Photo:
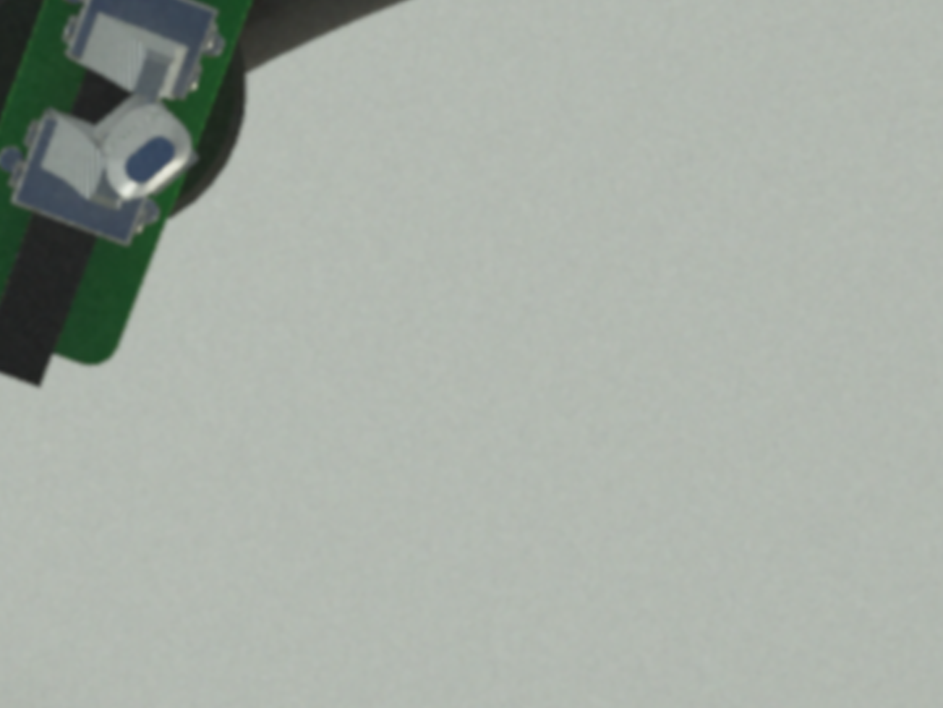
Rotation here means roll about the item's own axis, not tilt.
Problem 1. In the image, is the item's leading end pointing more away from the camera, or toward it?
Toward
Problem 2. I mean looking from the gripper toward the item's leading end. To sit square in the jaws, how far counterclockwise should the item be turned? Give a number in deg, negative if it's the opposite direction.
-29.1
